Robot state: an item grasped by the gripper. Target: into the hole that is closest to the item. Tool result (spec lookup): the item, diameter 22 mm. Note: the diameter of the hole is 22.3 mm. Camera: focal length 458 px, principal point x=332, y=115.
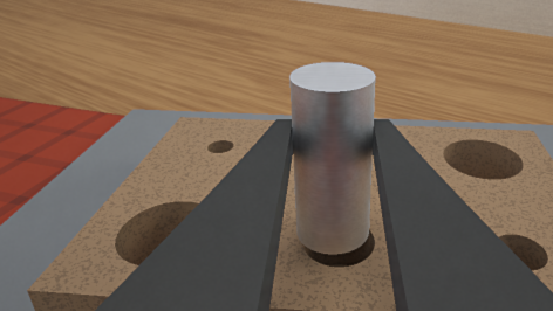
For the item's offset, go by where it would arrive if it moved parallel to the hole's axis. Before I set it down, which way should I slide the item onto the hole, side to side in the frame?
Right

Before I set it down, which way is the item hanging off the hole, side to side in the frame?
Left
